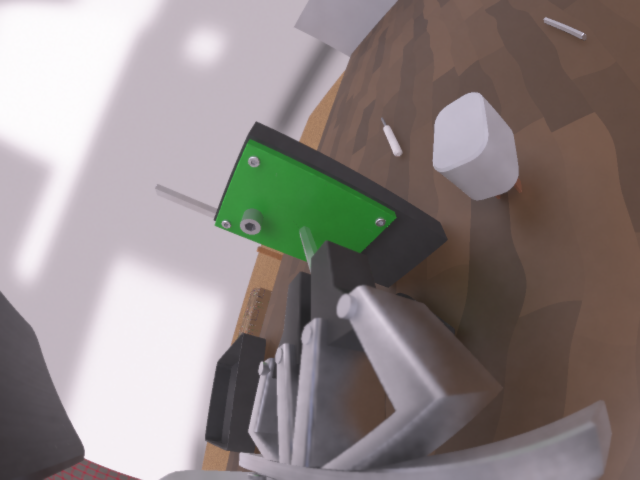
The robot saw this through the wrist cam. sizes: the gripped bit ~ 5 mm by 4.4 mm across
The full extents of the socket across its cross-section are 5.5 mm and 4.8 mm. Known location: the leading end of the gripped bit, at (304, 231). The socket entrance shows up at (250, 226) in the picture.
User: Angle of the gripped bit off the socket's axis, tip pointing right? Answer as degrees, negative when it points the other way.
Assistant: -7

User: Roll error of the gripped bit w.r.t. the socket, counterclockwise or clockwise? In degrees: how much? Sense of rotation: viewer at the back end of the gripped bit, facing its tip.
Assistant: Can't tell exactly from this view: probably between 11° clockwise and 18° counterclockwise. I'd look again from closer, or from another side.

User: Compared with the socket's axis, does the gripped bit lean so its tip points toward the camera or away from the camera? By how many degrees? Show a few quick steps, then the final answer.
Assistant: Tip at (304, 231)
20 mm back along its center line: (311, 253)
If it were straight, that would be at (301, 267)
The difference has a component of 12.4 px toward the camera
At about 1.76 px/mm, that's 12.4 / 1.76 = 7.0 mm
Its back end leans asin(7.0 / 20) = 20° that way, so its tip points away from the camera
Answer: away, 20°
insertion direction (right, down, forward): [0.01, -0.71, 0.70]
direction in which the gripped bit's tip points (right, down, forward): [-0.19, -0.45, 0.88]

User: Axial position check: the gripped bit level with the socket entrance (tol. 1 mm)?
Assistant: yes
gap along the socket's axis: 0.9 mm
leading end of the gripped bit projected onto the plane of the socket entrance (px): (304, 229)
